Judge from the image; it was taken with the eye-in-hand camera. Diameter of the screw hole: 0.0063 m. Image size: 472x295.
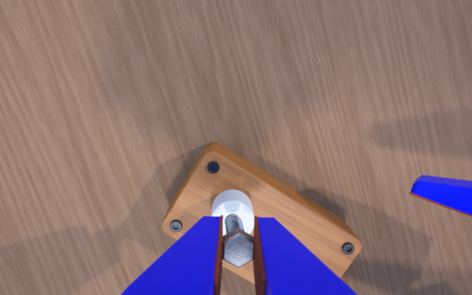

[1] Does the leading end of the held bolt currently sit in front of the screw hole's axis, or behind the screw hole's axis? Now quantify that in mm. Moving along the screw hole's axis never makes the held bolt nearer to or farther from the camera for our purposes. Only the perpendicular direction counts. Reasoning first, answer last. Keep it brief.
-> Tip at [233, 222], screw hole at [232, 222]
Gap along the axis ≈ 10.0 mm
Pushed straight in, it lands at [232, 212]
Its miss has a component of 9.0 px toward the viewer
Scale that way ≈ 2.59 px/mm
Offset = 9.0 / 2.59 = 3.5 mm
Answer: In front, 3.5 mm

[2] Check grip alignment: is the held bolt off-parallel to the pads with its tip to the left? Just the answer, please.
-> Yes
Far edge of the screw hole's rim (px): [233, 230]
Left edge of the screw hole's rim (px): [224, 222]
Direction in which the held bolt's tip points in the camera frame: [-0.07, -0.16, 0.98]
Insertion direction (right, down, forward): [-0.02, -0.18, 0.98]
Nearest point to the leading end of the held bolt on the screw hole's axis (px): [233, 232]
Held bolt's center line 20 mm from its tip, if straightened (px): [234, 246]
